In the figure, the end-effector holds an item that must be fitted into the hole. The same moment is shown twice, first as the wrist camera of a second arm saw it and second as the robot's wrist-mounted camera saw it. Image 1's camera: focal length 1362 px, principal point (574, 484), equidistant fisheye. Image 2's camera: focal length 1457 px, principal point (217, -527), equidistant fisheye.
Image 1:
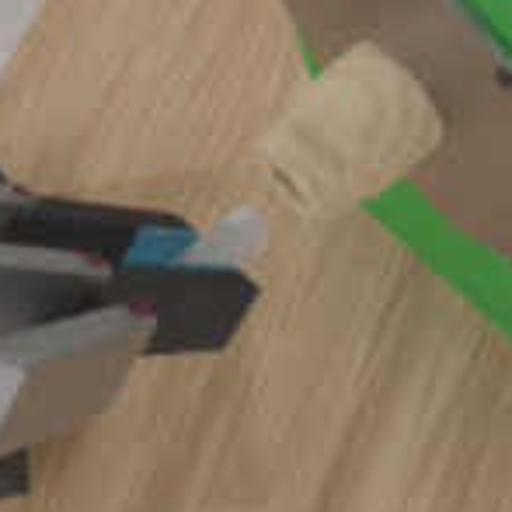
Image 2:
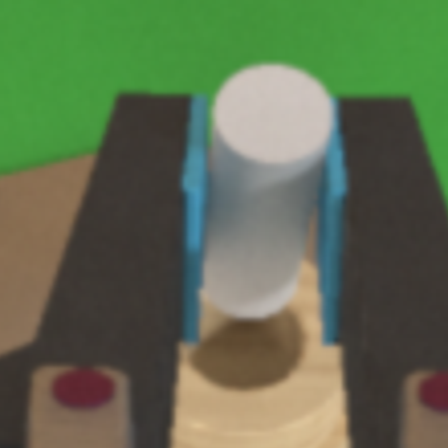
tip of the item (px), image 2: (248, 275)
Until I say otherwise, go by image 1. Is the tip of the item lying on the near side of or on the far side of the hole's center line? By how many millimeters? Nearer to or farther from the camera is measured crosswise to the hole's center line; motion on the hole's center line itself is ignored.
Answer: 3 mm to the far side
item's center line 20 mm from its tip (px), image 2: (260, 197)
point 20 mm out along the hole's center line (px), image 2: (250, 260)
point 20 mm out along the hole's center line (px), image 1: (226, 243)
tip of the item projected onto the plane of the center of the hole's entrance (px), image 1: (290, 193)
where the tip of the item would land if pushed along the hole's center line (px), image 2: (245, 316)
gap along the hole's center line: 11 mm
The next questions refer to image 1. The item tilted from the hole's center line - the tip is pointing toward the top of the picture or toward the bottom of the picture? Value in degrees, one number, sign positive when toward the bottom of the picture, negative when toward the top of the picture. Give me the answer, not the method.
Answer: 3
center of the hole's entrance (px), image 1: (288, 188)
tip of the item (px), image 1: (256, 223)
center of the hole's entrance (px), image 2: (243, 336)
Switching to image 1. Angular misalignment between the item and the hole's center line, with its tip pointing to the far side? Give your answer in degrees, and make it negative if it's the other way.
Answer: 2
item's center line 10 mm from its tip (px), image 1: (224, 249)
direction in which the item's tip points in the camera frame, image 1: [0.71, -0.66, 0.25]
